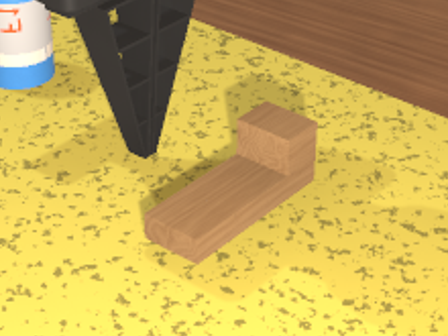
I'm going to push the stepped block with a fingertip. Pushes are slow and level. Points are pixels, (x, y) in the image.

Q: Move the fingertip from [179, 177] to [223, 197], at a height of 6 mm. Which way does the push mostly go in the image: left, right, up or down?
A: right

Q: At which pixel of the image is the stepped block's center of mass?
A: [245, 180]

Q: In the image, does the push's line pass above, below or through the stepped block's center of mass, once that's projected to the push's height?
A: Below it

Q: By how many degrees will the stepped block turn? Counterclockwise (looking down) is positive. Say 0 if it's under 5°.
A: 18
